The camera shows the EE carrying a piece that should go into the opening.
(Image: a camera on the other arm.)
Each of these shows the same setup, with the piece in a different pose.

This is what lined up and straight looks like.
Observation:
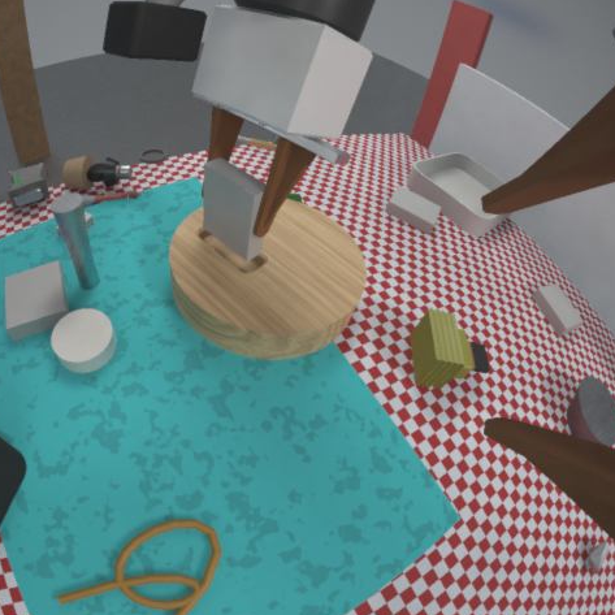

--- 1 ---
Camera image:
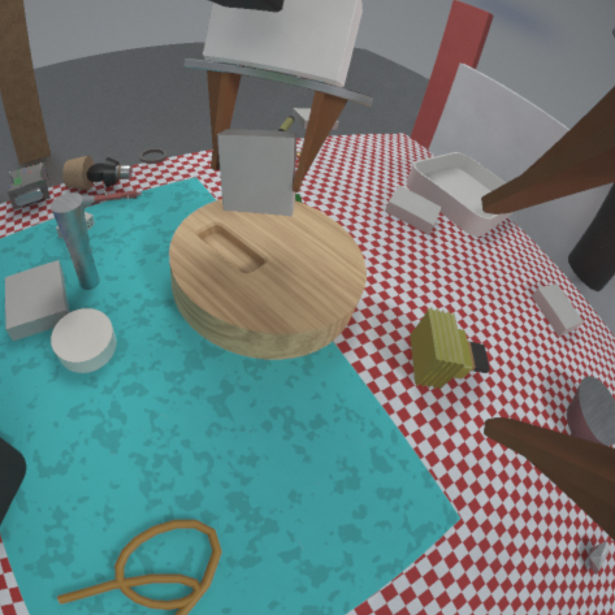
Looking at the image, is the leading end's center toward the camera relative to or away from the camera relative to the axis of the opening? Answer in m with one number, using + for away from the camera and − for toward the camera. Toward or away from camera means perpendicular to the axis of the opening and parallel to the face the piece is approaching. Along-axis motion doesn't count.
0.0074
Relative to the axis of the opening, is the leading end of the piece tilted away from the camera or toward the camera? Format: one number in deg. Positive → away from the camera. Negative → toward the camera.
-9
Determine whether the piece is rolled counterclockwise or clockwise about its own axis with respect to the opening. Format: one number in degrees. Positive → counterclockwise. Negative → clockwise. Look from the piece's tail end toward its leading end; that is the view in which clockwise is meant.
33
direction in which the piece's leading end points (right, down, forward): [0.05, 0.71, 0.70]
